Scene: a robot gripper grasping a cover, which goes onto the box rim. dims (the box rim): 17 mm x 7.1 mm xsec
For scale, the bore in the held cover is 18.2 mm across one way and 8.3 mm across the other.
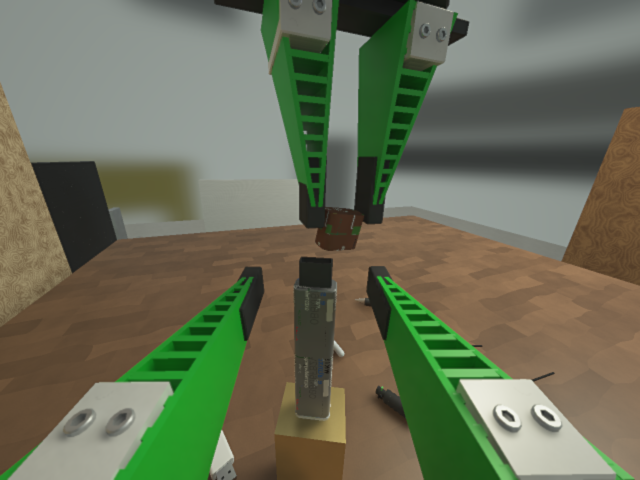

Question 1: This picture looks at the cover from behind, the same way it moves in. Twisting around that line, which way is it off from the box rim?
Counterclockwise.
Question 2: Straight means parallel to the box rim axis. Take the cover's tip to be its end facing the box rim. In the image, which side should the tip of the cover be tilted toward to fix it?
Right
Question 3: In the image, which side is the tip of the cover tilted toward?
Left
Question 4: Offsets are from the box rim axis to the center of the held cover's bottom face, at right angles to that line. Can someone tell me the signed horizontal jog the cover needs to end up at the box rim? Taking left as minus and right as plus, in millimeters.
-9.8 mm
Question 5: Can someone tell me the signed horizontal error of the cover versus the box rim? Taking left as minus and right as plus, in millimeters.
+9.8 mm
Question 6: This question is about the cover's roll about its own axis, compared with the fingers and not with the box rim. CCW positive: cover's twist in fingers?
+13°
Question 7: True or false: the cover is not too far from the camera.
False
